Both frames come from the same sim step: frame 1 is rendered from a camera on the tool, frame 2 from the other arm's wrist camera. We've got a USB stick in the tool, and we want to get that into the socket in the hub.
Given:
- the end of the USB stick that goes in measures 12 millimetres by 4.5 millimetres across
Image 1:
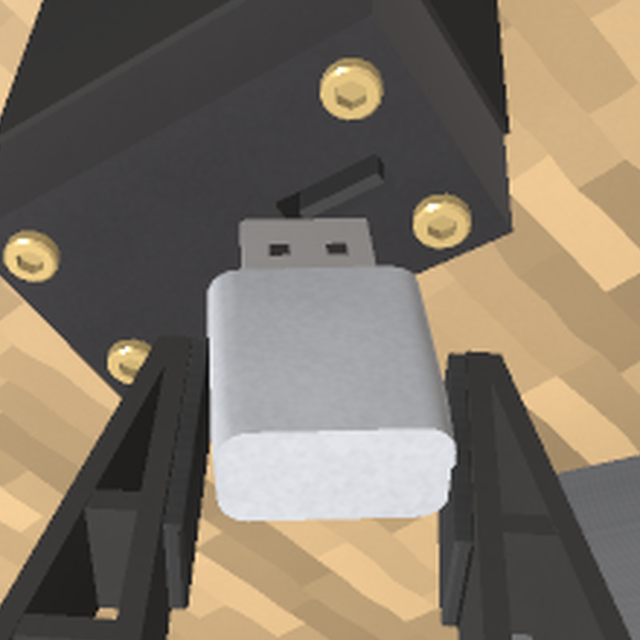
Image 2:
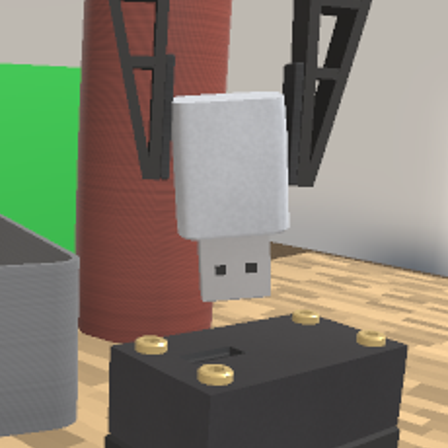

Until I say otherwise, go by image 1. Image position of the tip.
(303, 238)
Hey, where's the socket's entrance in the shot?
(336, 195)
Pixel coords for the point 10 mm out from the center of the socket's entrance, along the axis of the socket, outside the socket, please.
(332, 256)
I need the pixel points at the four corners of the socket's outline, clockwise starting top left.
(273, 203), (376, 153), (400, 187), (298, 235)
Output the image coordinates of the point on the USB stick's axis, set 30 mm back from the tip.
(330, 437)
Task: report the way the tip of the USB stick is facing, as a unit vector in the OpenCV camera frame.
[-0.04, -0.63, 0.77]
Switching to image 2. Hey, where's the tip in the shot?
(235, 295)
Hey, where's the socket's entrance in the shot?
(212, 354)
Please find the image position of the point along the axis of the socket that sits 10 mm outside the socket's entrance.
(215, 301)
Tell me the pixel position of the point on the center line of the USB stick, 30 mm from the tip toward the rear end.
(228, 125)
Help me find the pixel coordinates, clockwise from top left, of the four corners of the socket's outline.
(177, 356), (229, 346), (246, 353), (194, 363)
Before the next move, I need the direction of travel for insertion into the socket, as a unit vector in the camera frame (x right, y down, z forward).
[-0.05, 0.98, 0.21]
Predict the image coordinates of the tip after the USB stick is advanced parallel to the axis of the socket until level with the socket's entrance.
(231, 361)
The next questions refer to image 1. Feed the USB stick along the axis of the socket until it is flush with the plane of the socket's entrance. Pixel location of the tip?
(309, 163)
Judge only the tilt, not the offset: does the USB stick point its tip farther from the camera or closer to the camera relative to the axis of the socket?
farther
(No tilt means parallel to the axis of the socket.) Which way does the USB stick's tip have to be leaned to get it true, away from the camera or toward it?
Toward
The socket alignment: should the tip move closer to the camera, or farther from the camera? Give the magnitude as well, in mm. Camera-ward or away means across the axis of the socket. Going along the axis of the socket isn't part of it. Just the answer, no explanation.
farther, 4 mm
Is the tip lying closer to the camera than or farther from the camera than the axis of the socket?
closer
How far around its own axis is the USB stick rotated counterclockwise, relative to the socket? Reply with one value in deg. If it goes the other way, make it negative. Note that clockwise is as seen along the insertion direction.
-33.7
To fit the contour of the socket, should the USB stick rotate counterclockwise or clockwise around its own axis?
counterclockwise
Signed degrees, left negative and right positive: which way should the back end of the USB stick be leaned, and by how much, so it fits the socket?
-6.6°
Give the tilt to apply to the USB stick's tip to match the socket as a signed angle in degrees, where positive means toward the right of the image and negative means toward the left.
+6.6°
